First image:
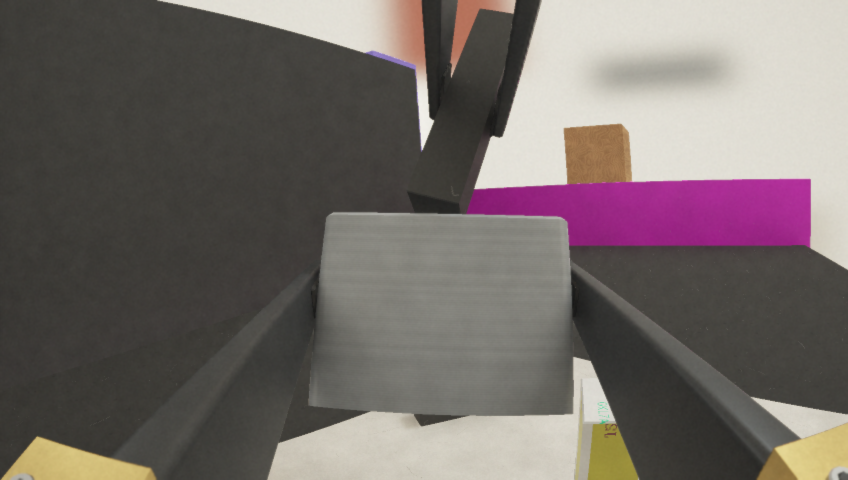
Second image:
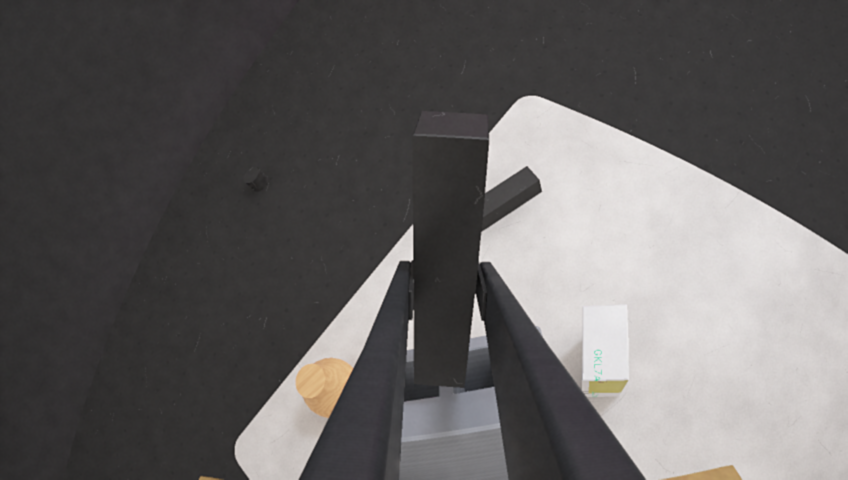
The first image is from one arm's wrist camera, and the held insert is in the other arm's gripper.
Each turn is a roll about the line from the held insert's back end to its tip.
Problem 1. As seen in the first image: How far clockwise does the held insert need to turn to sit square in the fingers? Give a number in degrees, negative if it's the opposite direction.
5
